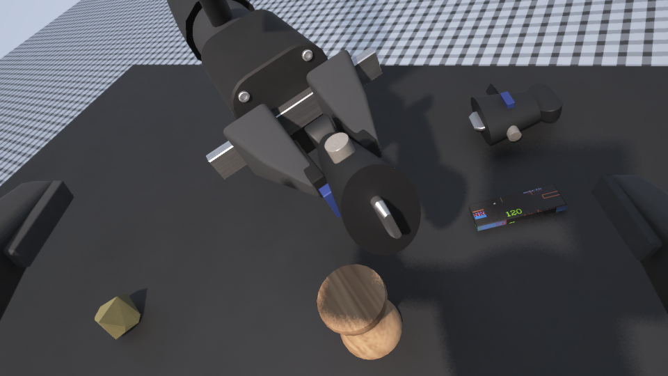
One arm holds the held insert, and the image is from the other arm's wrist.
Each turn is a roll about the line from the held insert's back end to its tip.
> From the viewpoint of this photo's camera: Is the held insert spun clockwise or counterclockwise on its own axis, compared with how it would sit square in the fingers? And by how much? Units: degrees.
2 degrees counterclockwise
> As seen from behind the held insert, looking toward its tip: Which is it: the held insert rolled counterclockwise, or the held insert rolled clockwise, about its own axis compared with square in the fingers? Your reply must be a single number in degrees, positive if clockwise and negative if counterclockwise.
2
